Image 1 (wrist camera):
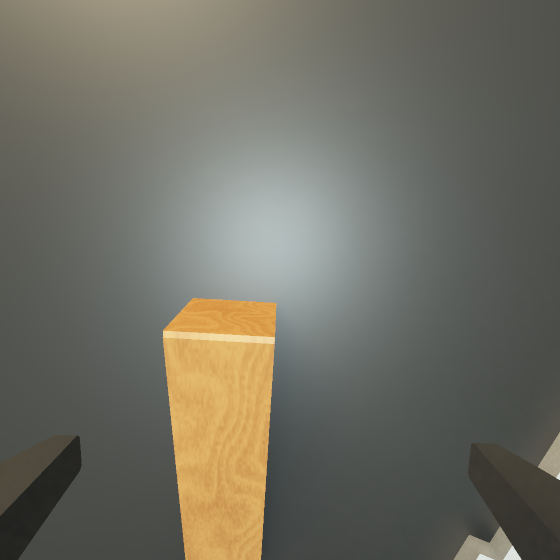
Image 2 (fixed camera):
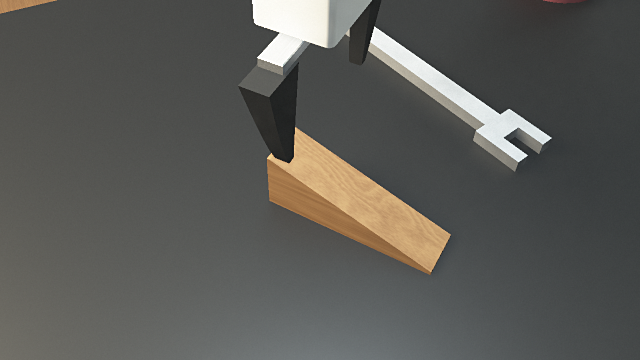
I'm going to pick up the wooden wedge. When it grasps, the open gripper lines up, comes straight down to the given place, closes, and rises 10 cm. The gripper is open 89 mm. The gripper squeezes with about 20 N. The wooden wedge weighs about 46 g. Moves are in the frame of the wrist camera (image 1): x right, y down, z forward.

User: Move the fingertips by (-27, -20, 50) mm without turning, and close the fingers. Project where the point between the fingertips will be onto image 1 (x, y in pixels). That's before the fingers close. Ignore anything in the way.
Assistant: (200, 337)

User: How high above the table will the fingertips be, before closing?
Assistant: 12 mm

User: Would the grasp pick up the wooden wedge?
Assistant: Yes
